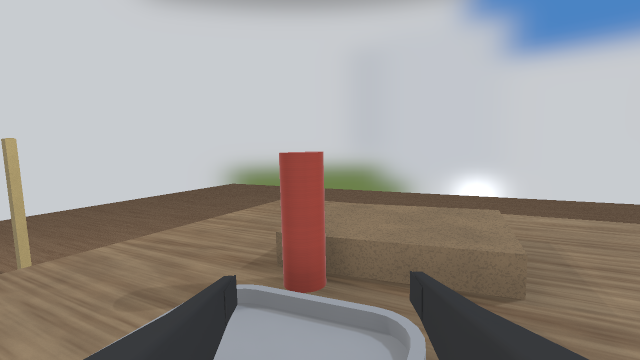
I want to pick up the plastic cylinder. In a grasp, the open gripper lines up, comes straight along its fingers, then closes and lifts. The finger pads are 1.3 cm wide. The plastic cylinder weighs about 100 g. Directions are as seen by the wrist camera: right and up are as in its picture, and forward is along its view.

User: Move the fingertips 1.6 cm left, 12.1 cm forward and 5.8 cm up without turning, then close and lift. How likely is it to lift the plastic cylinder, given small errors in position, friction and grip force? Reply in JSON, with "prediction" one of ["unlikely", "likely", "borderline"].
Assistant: {"prediction": "borderline"}
